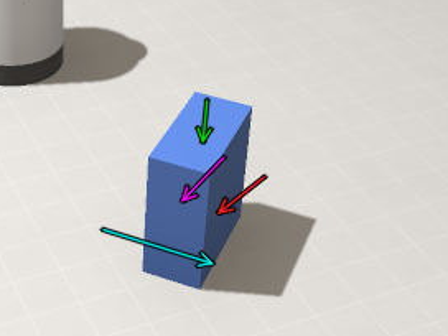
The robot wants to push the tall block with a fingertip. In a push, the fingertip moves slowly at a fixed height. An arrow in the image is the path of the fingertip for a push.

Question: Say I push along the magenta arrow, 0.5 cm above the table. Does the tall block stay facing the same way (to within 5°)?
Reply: No.
